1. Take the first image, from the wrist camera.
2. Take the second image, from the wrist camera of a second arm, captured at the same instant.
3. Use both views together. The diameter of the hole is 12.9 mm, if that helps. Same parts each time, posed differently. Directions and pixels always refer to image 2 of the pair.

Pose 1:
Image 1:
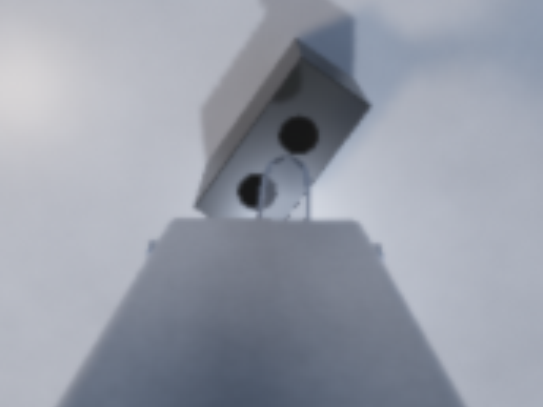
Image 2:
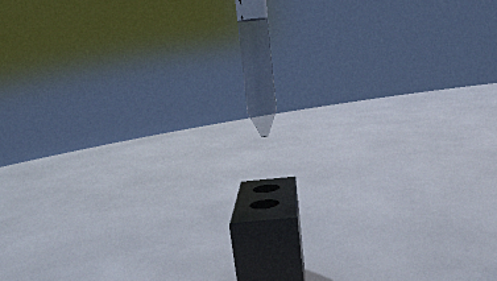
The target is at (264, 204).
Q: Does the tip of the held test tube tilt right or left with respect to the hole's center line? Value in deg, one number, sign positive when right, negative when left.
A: -1
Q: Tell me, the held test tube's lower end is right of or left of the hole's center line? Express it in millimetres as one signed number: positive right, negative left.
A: 3.4
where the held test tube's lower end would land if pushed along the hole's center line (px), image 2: (271, 201)

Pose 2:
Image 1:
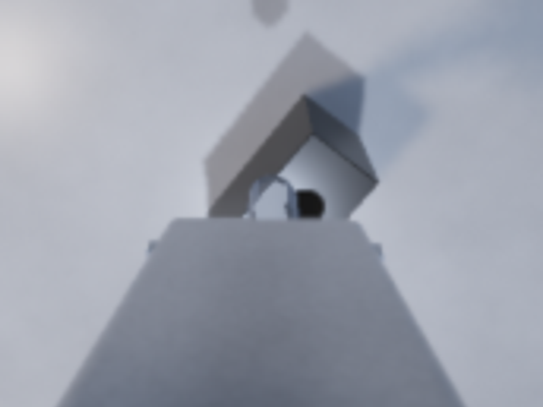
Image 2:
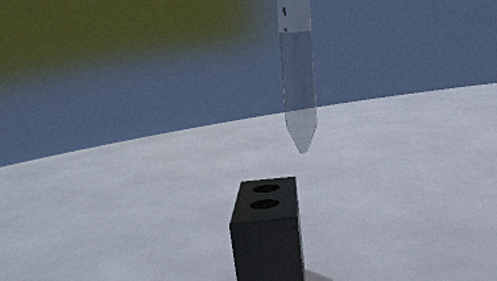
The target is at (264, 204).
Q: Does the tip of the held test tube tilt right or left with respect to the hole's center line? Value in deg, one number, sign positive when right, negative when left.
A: -2
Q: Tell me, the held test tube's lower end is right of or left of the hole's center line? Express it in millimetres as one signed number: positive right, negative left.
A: 18.3
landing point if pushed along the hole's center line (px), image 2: (308, 205)

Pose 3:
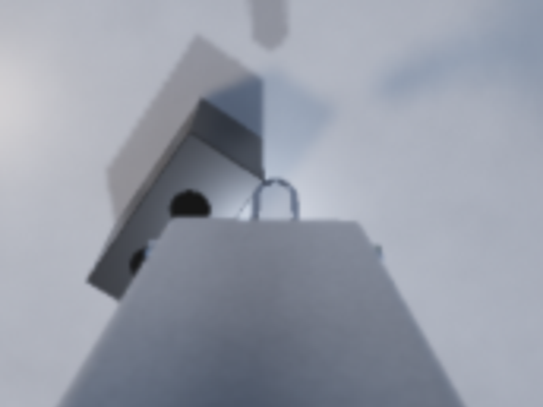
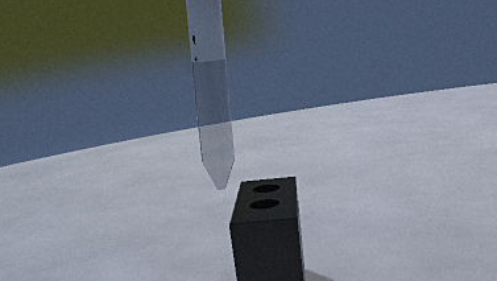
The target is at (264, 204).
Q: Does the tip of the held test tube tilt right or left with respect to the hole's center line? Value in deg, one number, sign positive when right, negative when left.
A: -2
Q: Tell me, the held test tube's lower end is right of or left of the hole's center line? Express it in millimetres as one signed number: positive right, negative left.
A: -16.4
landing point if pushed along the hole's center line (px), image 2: (226, 227)

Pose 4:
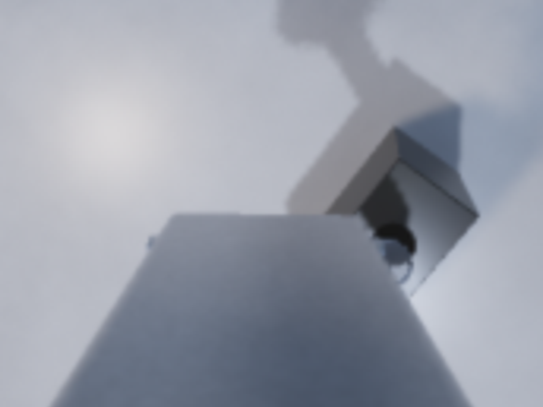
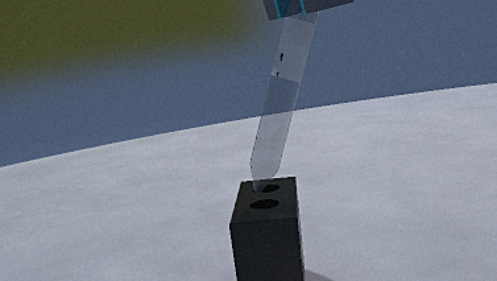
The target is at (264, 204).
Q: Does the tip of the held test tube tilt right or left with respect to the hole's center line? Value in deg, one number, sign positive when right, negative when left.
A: -20
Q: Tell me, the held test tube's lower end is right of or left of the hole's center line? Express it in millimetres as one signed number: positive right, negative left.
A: -2.1
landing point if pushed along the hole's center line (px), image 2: (259, 205)

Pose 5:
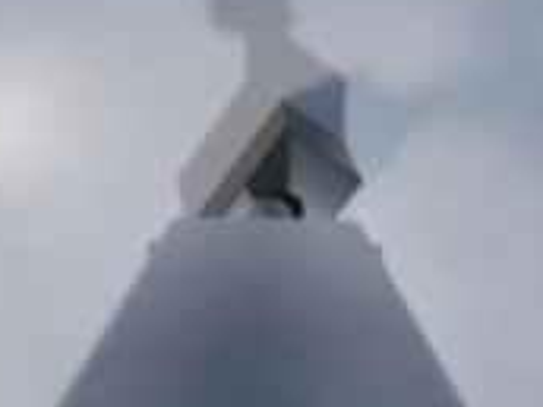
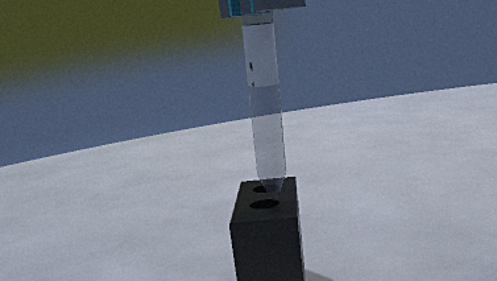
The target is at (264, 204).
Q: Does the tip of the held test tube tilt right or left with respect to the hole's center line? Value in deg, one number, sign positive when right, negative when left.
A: -1
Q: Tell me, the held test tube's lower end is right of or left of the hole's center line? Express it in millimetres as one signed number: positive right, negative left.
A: 4.4
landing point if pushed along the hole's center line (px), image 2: (274, 202)
